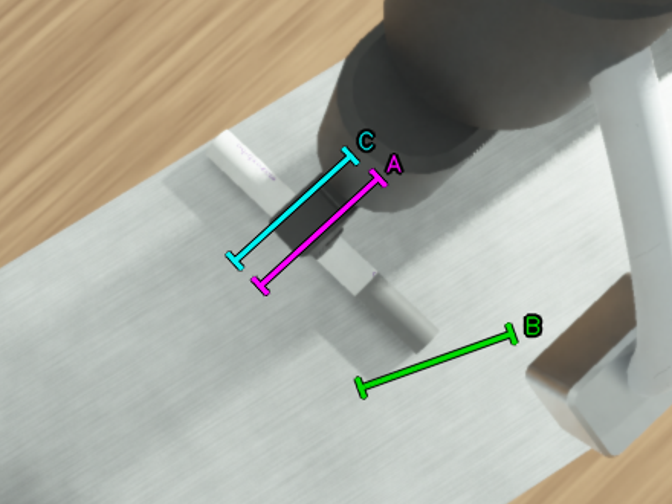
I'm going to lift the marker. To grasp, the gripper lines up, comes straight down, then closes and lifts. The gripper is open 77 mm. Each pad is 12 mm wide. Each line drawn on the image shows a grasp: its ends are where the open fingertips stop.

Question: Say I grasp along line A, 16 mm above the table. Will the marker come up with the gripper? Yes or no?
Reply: No
